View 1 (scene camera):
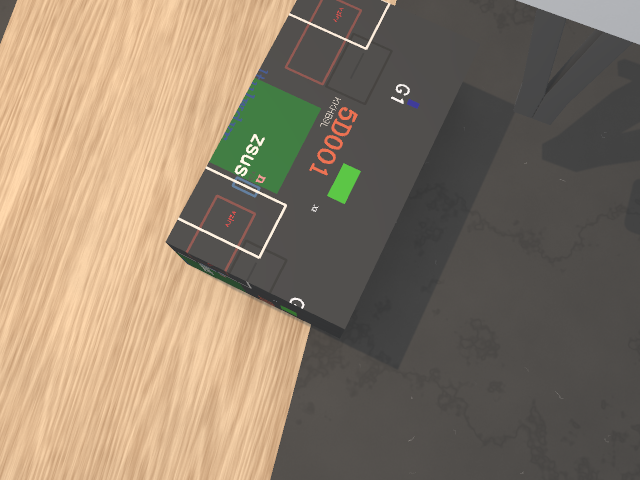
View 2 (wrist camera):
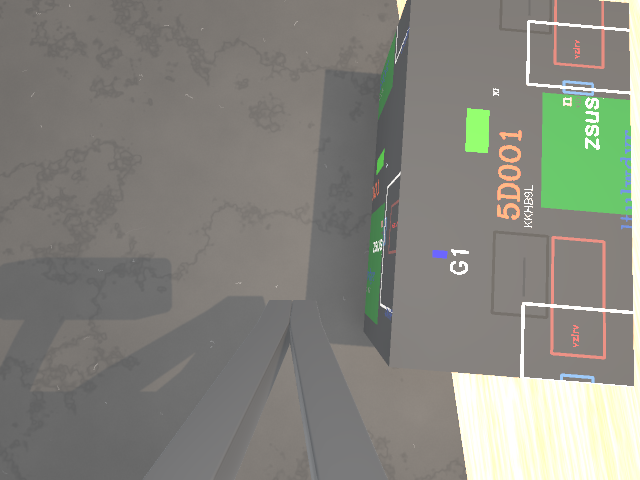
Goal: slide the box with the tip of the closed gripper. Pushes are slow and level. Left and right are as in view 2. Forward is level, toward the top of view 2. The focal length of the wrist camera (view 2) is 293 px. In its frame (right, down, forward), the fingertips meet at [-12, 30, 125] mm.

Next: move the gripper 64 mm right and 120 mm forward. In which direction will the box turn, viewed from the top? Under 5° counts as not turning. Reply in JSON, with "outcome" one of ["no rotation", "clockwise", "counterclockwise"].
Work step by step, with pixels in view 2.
The push goes from [292, 310] to [431, 48].
In view 2, it goes mostly up.
The center of mass is at [475, 192]. Projected to the push's height, it's at [498, 181].
The push's line passes left of the center of mass.
Pushing up, left of the center of mass, turns it clockwise.
Answer: {"outcome": "clockwise"}

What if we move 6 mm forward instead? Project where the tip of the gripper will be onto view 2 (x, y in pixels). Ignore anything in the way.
[292, 296]

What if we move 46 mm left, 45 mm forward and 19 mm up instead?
[165, 195]

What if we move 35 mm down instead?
[297, 301]

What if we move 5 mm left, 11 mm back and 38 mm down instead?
[289, 320]

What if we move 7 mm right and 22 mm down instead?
[309, 304]

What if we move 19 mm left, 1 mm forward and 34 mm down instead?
[263, 298]
